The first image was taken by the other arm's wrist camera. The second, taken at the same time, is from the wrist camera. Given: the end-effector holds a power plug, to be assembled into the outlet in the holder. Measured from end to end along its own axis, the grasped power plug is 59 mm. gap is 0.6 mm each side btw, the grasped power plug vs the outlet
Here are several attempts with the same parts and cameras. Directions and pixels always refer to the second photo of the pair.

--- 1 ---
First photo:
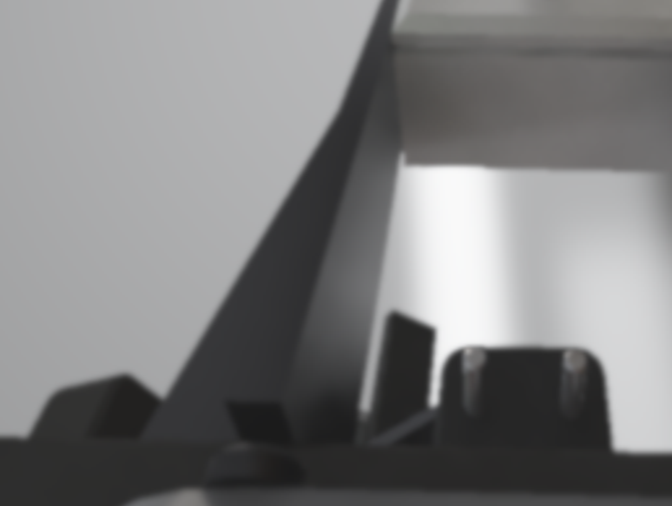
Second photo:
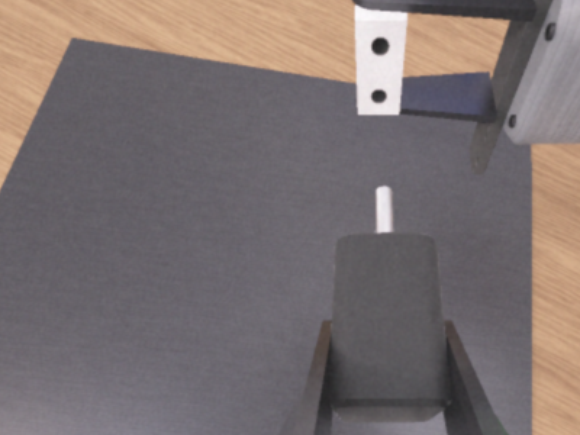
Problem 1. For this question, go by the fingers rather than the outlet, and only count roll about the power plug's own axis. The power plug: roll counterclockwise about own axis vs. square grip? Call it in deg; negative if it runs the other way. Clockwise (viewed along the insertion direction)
0
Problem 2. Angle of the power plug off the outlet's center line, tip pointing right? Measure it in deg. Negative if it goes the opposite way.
0
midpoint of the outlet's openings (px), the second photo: (379, 73)

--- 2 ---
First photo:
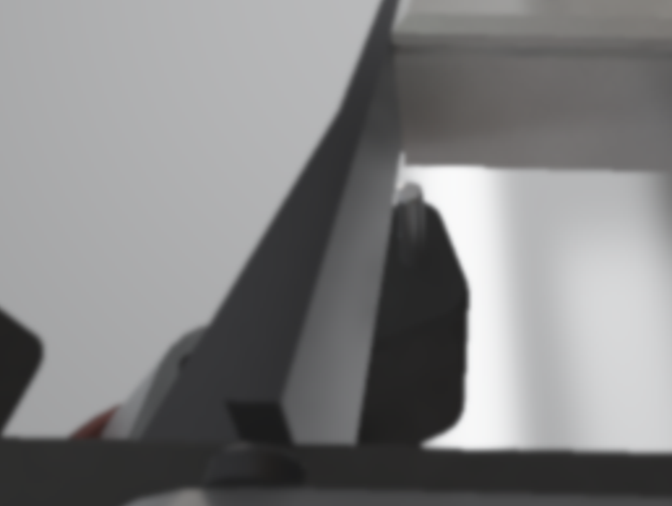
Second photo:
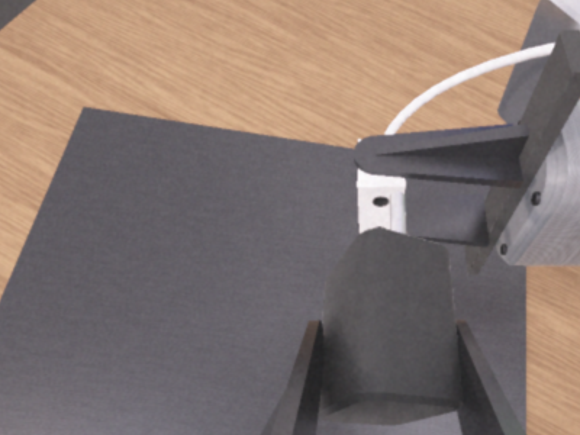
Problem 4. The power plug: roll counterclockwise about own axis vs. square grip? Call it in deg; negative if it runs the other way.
-24
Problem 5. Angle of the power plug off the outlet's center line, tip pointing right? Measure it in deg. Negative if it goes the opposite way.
1
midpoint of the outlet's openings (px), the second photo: (380, 217)

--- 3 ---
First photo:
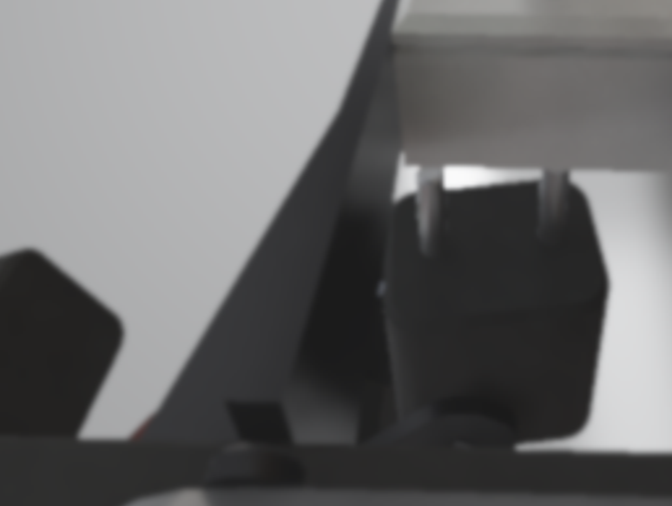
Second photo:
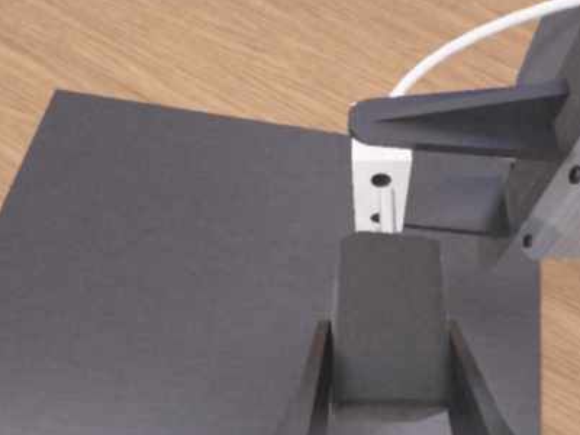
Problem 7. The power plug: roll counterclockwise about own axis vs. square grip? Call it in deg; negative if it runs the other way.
-8
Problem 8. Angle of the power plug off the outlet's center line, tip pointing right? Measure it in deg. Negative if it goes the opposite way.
0
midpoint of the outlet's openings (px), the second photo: (380, 200)

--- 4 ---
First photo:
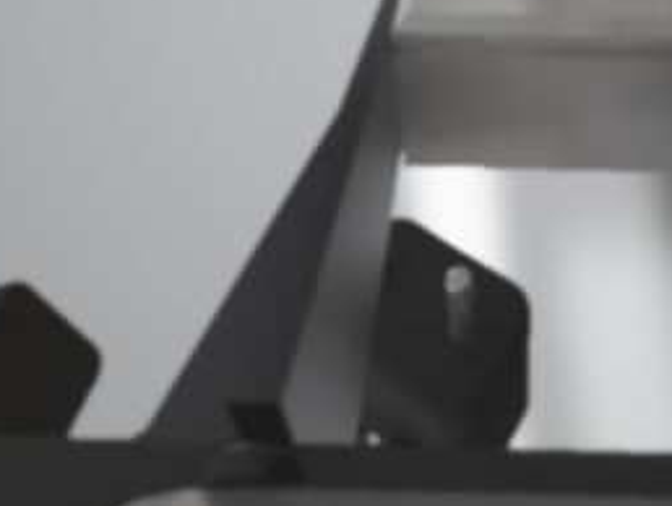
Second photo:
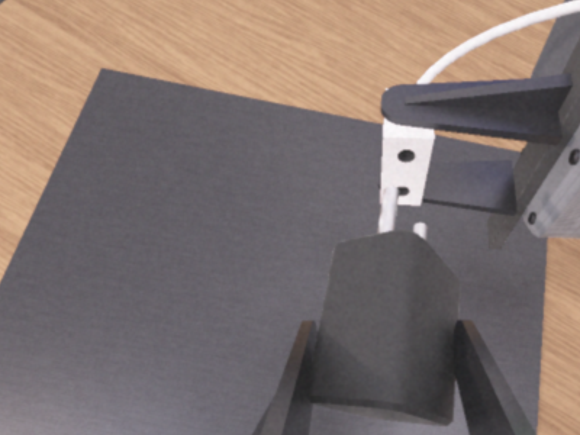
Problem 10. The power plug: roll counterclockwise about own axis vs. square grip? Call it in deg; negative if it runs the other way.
32
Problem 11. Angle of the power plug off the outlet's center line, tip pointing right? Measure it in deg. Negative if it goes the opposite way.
5
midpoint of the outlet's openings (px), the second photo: (403, 174)
